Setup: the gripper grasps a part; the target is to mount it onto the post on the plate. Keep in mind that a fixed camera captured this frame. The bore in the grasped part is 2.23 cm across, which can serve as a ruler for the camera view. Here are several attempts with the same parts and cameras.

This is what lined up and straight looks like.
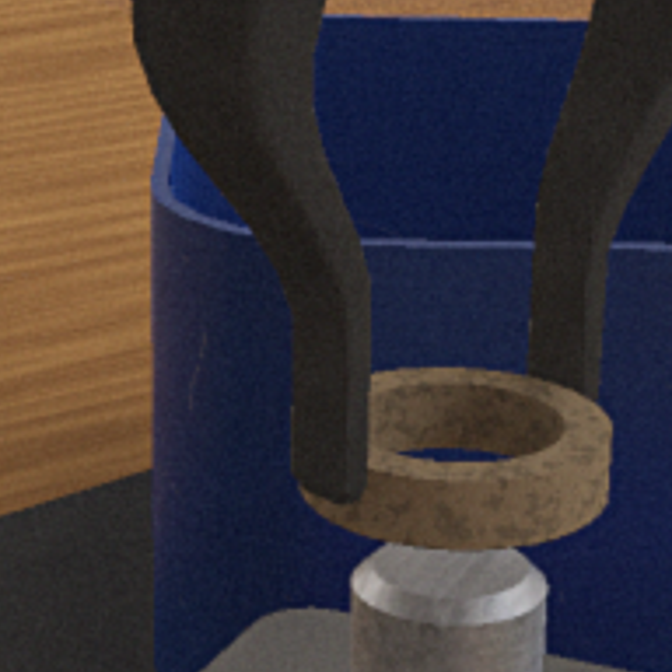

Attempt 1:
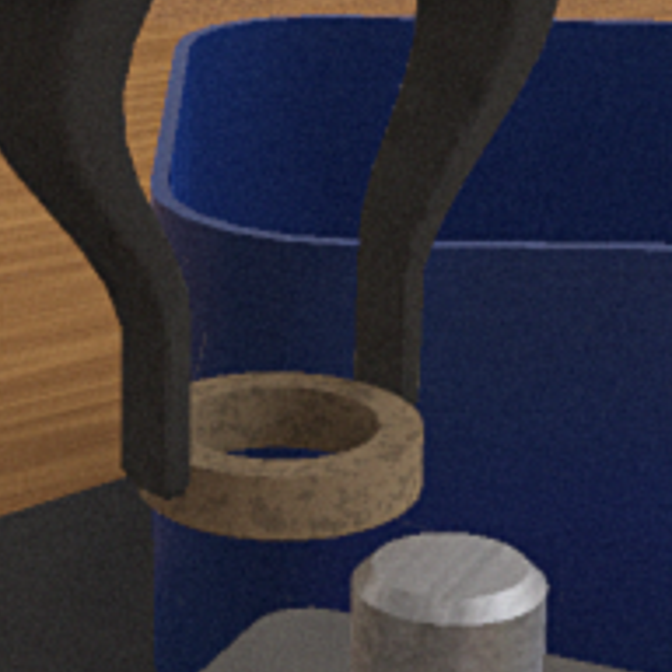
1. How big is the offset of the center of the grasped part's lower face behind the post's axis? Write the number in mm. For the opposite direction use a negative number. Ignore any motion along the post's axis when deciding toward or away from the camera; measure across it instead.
+20
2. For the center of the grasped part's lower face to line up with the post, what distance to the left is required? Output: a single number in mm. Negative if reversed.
-19
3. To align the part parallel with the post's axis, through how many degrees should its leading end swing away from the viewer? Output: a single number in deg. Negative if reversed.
0
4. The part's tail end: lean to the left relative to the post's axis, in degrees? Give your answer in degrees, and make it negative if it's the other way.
0
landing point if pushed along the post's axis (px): (279, 485)

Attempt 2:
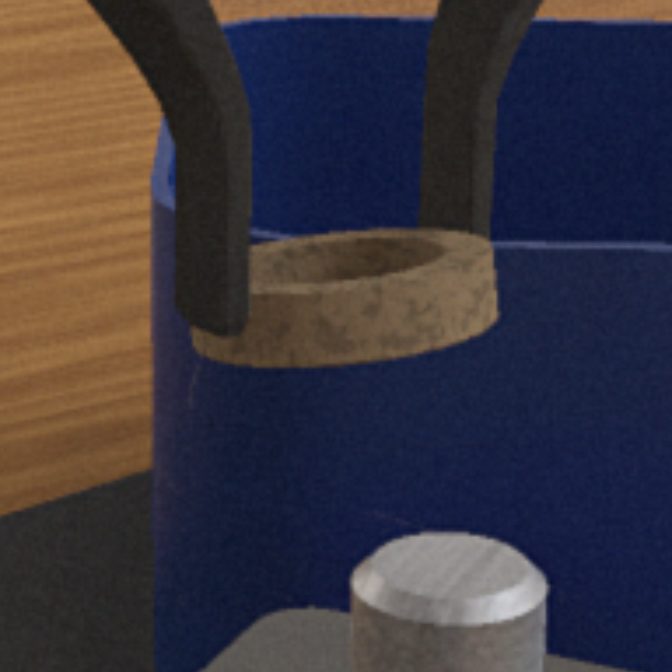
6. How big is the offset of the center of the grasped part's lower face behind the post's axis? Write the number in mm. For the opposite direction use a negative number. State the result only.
+7
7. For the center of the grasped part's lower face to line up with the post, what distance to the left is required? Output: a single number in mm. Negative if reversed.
-12
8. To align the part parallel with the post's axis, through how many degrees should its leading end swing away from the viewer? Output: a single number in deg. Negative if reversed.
+7
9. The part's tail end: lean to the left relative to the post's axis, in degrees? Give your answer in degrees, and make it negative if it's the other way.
+7
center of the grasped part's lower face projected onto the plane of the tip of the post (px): (341, 532)

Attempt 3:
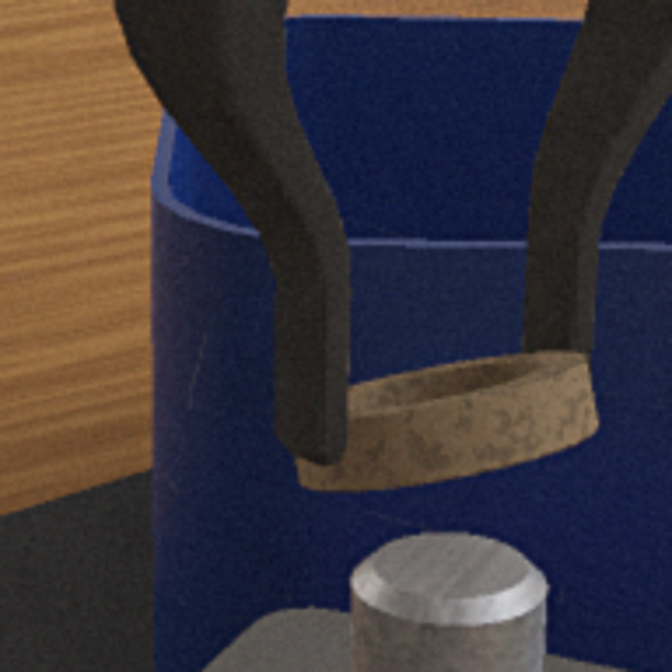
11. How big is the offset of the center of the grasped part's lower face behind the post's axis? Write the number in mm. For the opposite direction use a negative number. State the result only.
+5
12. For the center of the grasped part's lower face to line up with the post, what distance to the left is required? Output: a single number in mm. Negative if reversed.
-1
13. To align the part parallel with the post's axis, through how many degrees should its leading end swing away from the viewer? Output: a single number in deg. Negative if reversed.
+13
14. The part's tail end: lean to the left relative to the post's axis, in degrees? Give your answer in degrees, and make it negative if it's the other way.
+13
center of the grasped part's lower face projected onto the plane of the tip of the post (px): (445, 545)

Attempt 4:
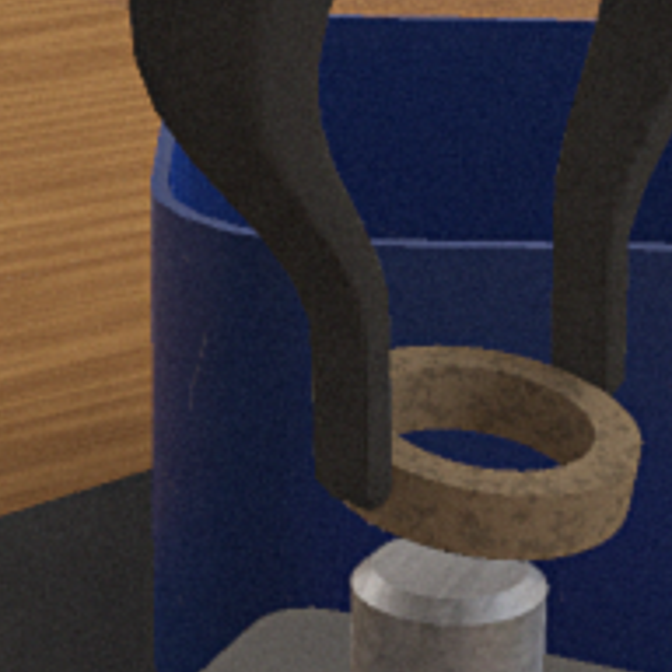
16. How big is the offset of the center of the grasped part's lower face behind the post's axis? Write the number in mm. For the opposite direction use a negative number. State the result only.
-2
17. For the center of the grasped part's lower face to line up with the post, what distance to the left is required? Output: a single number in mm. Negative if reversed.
+2
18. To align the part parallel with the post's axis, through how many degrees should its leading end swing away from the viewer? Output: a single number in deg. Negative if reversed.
-6
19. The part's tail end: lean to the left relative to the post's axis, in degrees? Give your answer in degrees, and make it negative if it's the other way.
-7
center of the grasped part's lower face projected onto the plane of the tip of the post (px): (469, 572)

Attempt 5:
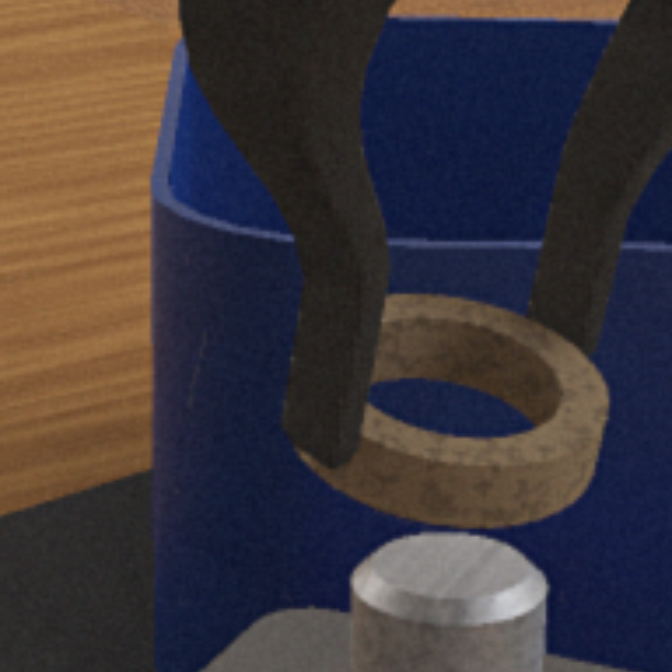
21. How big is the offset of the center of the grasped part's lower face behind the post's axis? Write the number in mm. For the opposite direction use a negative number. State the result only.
-2
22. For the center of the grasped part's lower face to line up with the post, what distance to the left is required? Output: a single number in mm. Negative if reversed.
-2
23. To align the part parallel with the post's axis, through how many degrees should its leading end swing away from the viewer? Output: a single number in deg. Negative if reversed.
-11
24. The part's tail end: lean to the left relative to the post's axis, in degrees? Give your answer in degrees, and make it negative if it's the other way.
-8
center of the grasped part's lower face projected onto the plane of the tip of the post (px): (434, 572)

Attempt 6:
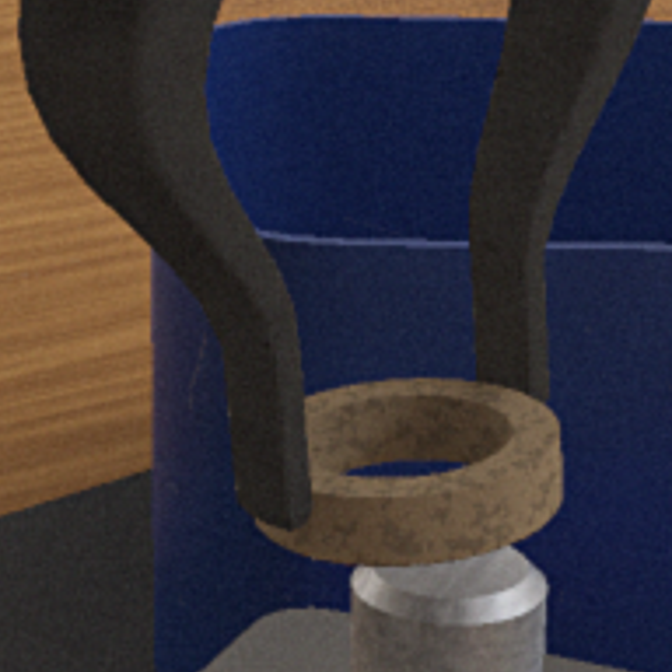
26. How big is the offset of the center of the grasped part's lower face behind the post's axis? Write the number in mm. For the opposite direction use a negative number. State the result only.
-2
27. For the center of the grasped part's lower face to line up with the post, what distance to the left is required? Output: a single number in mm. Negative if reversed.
-5
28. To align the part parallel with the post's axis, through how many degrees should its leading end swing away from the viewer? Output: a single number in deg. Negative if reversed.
-1
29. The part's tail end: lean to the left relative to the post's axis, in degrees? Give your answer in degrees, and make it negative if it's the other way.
+5
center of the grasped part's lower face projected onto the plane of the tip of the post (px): (405, 569)

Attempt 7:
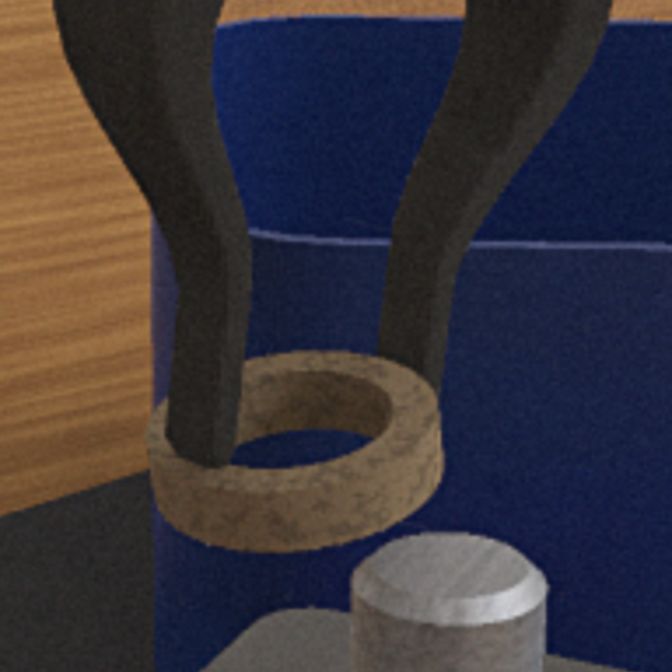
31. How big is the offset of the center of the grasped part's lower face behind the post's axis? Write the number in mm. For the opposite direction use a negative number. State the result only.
+15
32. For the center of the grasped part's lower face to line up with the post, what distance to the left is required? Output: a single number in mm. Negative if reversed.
-16
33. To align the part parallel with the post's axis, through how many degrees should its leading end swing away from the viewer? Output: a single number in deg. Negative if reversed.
-7
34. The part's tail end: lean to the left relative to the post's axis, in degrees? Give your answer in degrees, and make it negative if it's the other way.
+7
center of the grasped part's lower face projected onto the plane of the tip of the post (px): (298, 505)
